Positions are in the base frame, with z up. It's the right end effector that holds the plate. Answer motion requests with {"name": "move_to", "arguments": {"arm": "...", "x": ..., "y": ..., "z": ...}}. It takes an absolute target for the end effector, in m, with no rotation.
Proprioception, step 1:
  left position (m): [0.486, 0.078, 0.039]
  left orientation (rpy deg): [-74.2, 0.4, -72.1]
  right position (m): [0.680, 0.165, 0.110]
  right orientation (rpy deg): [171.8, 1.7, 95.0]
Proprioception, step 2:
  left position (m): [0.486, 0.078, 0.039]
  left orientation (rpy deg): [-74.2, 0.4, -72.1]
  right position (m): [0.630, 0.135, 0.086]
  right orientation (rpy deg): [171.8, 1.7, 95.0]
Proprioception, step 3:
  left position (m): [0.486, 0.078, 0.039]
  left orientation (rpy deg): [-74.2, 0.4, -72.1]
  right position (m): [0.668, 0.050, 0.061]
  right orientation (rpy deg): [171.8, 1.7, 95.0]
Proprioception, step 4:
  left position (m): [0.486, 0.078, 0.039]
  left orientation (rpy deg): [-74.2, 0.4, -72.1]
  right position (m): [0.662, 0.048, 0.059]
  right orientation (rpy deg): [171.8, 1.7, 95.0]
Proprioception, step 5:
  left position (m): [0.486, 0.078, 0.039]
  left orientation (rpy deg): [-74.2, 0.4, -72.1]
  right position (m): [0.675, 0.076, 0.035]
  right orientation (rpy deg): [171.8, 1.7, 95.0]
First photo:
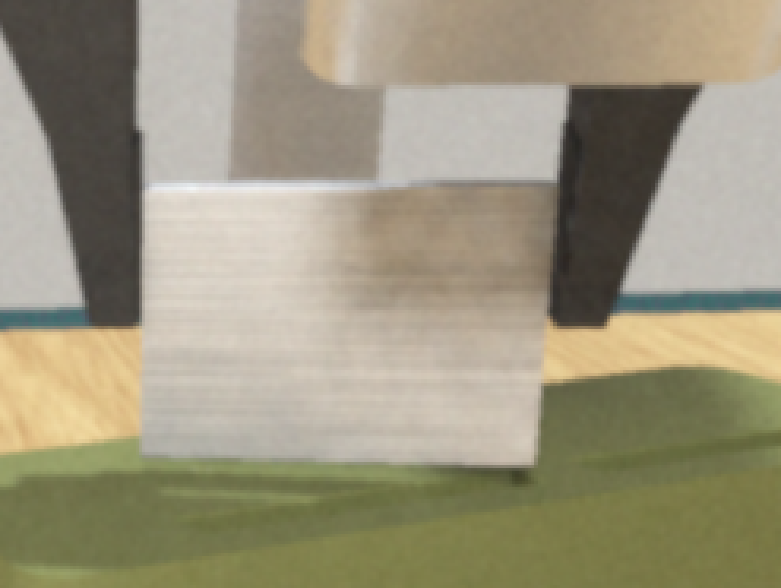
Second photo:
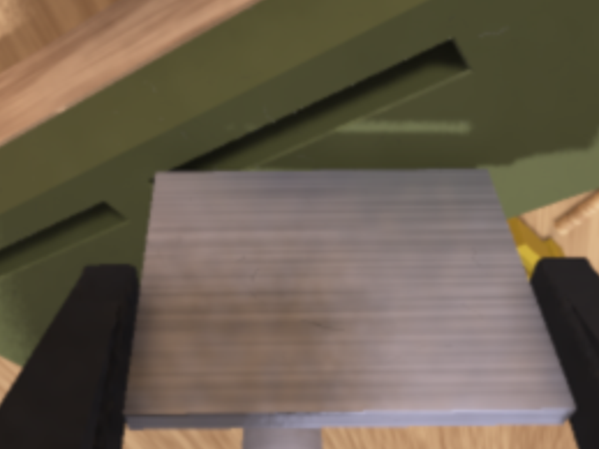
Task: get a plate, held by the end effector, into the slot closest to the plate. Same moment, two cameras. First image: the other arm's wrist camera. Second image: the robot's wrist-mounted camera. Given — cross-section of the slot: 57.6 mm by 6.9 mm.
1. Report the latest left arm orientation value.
[-74.2, 0.4, -72.1]
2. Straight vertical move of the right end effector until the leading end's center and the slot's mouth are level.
{"name": "move_to", "arguments": {"arm": "right", "x": 0.675, "y": 0.076, "z": 0.031}}
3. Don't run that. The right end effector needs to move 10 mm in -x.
{"name": "move_to", "arguments": {"arm": "right", "x": 0.665, "y": 0.076, "z": 0.035}}
